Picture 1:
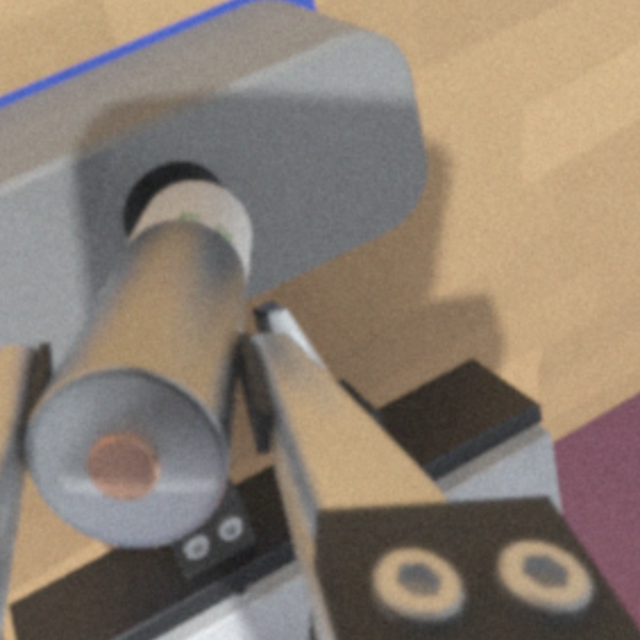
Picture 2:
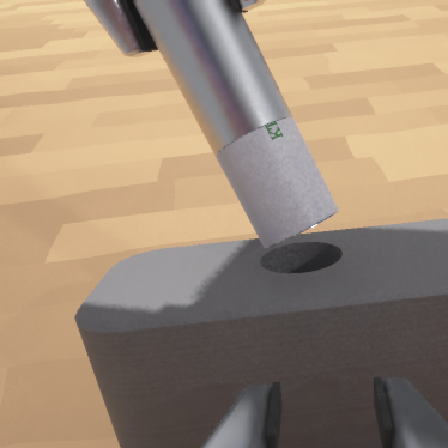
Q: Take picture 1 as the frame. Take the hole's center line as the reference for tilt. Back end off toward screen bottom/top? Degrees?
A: Toward screen top, 7°
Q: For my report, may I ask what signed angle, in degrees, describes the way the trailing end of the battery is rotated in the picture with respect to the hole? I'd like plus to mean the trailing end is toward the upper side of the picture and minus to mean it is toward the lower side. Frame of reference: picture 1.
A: +7°
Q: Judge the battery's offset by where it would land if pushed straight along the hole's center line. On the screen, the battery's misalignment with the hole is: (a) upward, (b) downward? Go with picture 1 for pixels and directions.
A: (b) downward
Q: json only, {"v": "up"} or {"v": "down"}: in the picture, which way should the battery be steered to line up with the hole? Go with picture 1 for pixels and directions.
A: {"v": "up"}
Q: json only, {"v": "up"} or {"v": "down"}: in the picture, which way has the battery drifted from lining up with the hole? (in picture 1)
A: {"v": "down"}
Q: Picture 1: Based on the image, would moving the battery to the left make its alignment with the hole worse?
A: No
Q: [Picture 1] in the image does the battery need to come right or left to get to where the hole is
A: left
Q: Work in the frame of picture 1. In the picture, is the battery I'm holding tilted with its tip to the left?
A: No
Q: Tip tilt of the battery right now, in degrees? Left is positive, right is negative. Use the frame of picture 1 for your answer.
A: -25°
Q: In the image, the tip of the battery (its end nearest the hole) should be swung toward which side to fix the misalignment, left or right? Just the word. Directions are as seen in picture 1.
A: left
